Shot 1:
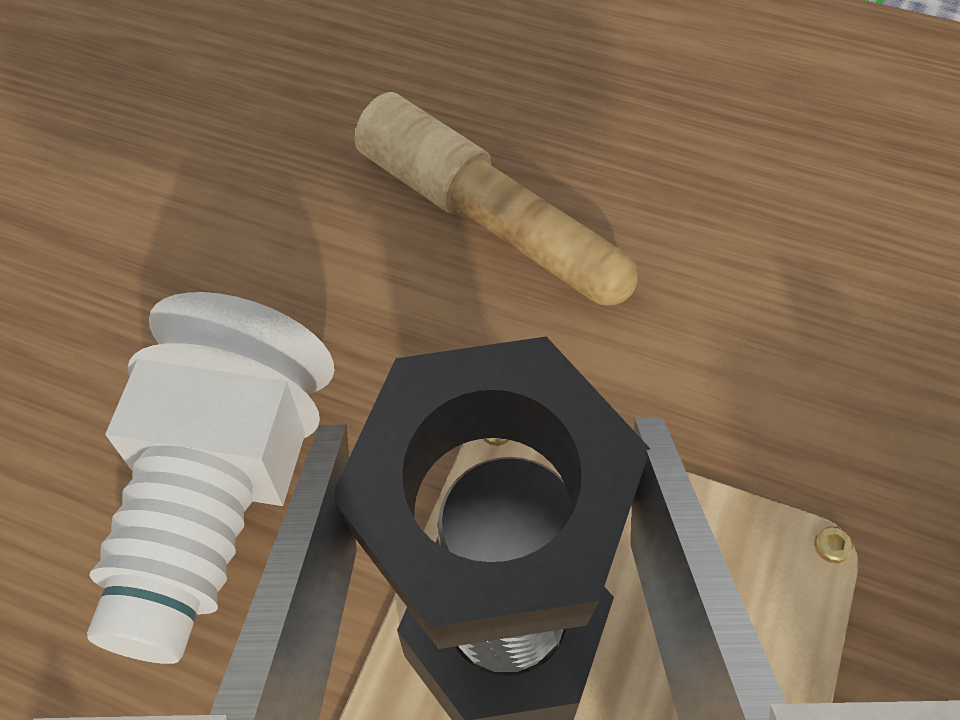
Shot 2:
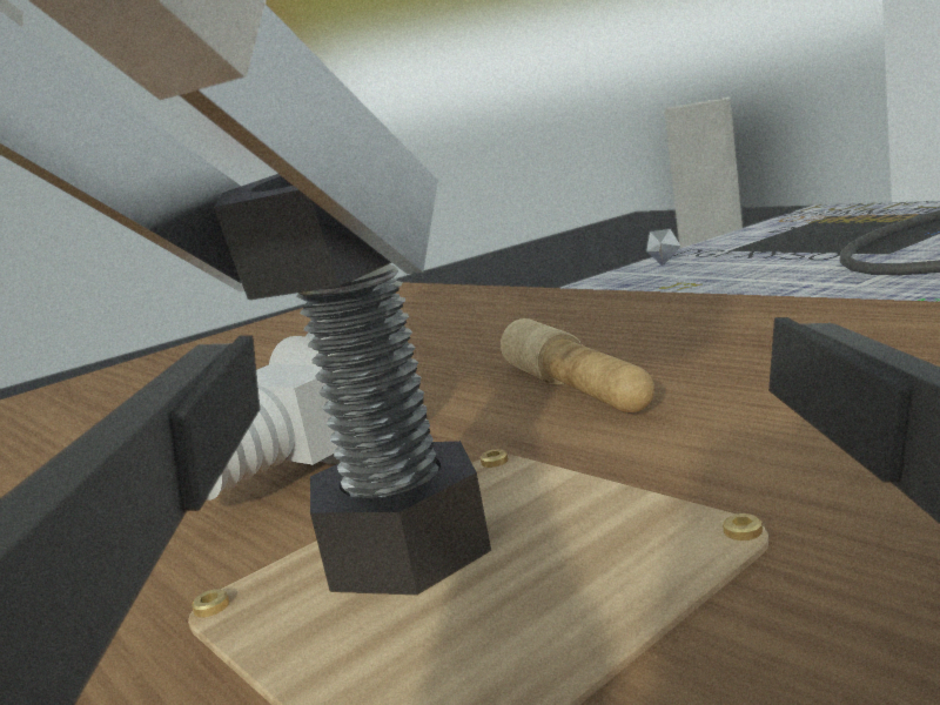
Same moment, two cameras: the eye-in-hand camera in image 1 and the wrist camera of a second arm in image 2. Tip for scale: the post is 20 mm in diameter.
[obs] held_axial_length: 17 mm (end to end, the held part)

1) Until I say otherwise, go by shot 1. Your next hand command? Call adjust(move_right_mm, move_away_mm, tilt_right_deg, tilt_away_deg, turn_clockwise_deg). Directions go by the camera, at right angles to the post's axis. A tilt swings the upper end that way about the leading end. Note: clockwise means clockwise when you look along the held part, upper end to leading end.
adjust(2.3, -0.1, 0, 8, 0)
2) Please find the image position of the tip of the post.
(510, 520)
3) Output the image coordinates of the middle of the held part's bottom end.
(492, 512)
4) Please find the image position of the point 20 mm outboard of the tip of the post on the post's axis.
(513, 453)
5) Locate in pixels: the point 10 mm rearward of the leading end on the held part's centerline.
(492, 490)
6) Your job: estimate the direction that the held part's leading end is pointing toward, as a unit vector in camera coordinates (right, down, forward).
[0.02, 0.41, 0.91]
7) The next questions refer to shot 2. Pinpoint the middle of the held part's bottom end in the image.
(334, 263)
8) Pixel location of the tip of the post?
(346, 275)
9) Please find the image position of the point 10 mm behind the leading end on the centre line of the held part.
(317, 212)
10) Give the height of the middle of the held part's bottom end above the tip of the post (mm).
2
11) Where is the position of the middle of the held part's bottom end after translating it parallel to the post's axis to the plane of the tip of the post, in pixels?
(337, 276)
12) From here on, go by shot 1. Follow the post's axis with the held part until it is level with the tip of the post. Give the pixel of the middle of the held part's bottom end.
(492, 519)
